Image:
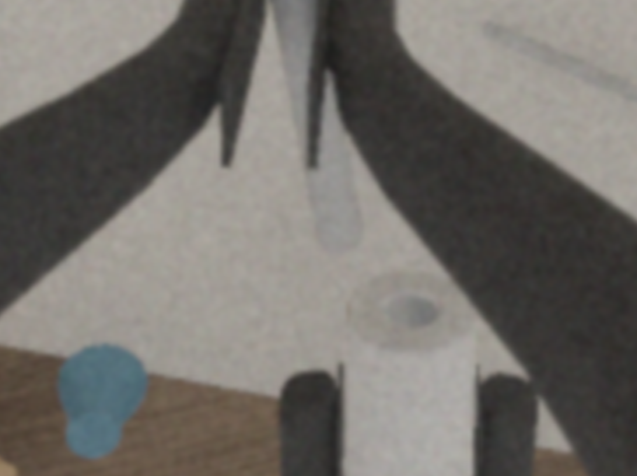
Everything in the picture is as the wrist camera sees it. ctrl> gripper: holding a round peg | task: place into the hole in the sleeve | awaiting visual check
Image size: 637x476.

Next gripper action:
Swing the round peg's tail end 12.2° to the right and 8.6° toward the viewer, pivoting on its leading end. Move the round peg 8.0 mm to the right and 8.8 mm away from the viewer. Then guide it straight in.
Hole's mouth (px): [411, 308]
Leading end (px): [344, 251]
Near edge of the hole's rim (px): [412, 325]
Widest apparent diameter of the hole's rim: 53 px
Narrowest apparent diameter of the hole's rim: 33 px
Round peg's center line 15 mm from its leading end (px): [318, 122]
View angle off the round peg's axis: 66.9°
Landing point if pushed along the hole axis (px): [342, 355]
